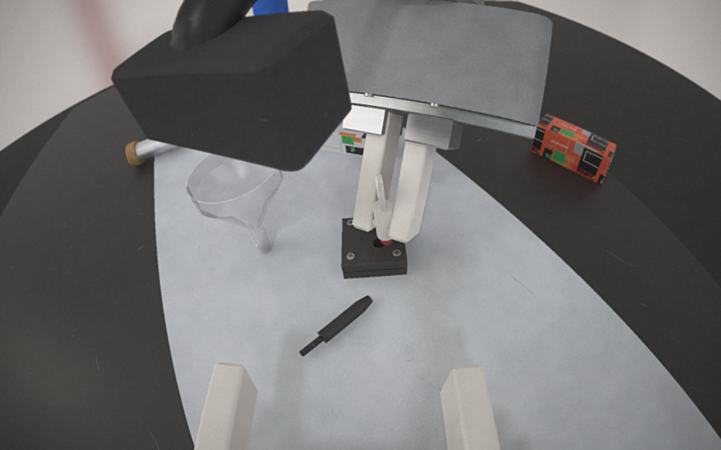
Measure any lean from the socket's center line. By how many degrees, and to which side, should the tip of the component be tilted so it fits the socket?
2° to the left
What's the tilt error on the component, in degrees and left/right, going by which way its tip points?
2° right
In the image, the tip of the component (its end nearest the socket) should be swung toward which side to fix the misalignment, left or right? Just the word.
left
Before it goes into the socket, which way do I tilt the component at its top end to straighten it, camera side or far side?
Far side
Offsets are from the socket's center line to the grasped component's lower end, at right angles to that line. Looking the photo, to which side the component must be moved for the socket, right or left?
Left
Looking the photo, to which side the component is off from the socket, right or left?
Right
